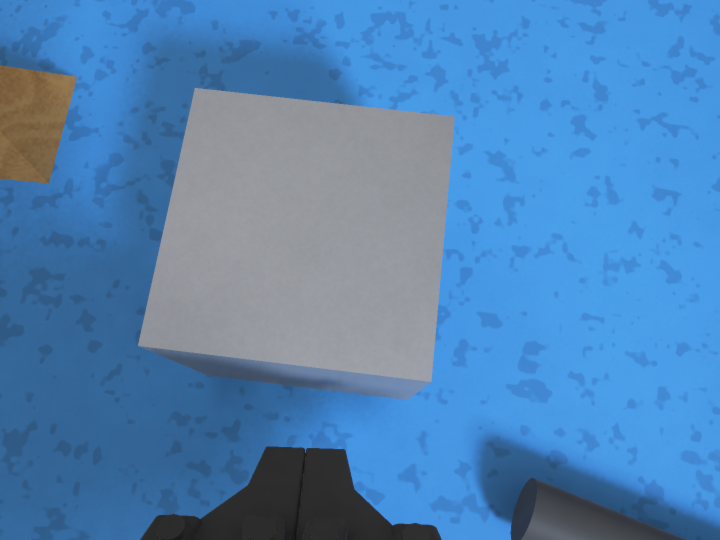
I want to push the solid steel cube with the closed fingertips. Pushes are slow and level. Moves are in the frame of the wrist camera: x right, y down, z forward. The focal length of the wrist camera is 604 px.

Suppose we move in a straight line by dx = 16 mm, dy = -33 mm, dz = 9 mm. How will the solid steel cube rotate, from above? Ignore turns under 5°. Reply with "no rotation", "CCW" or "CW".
CCW

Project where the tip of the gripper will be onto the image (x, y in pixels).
[383, 314]

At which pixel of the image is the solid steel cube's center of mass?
[314, 263]

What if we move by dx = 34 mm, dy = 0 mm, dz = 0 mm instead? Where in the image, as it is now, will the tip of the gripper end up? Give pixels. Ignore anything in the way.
[472, 479]

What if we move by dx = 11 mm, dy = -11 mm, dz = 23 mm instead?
[361, 401]
